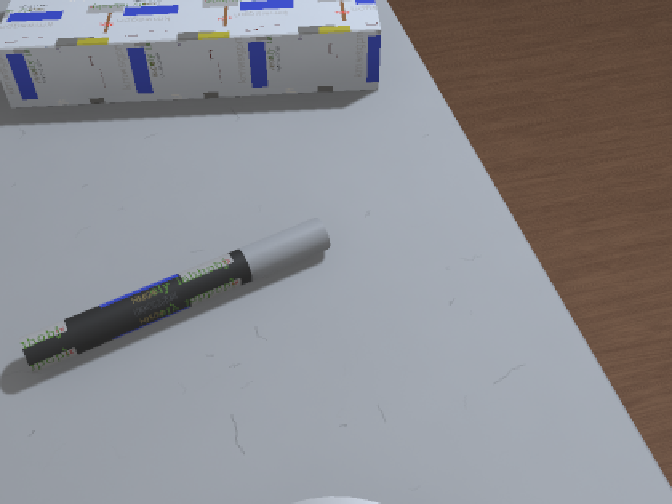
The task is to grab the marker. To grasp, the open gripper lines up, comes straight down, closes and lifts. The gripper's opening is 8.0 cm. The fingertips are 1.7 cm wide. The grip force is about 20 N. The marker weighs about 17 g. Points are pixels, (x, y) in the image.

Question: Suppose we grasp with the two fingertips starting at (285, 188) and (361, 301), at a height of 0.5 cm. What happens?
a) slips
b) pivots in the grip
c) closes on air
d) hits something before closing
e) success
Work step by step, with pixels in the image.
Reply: Way in: clear.
The fingers overlap it by 1.1 cm from their tips.
Width at the pads: 1.5 cm
Once gripped, the pads press on it head-on.
Weight: about 17 g
Center of mass: (183, 290), 6.6 cm horizontally from the middle of where it's gripped
The pads can hold that.
Answer: e
